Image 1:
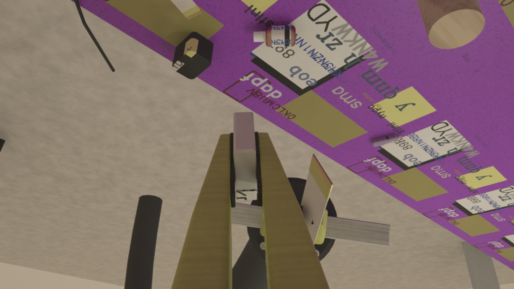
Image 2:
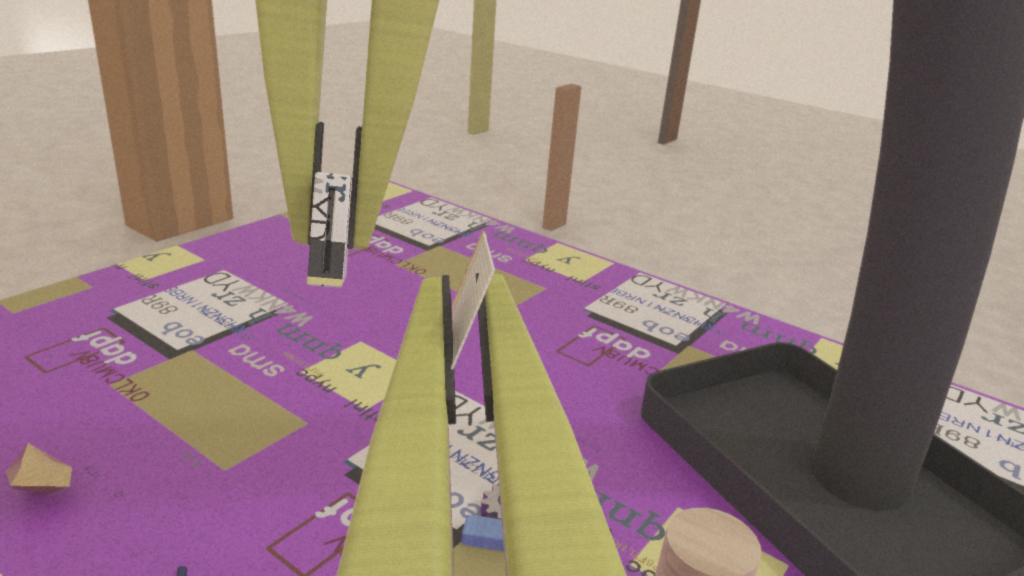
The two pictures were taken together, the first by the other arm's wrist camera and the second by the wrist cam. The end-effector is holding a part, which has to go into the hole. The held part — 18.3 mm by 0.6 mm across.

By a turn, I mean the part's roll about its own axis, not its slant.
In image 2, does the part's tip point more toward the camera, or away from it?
Away

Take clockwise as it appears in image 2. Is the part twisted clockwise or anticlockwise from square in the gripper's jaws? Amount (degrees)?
26 deg clockwise

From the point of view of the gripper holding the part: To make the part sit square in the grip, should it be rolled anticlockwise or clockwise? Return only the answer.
Anticlockwise
